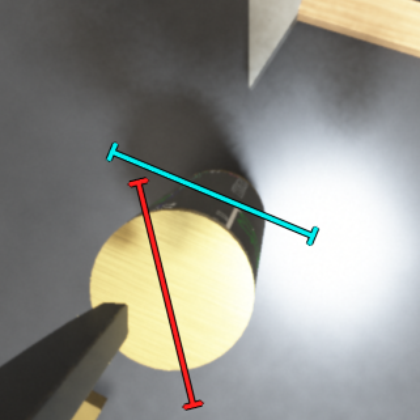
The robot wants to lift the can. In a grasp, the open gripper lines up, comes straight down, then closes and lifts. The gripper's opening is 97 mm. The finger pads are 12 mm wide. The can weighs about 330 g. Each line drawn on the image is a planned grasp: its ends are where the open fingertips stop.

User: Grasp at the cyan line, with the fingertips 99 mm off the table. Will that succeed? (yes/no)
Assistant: no
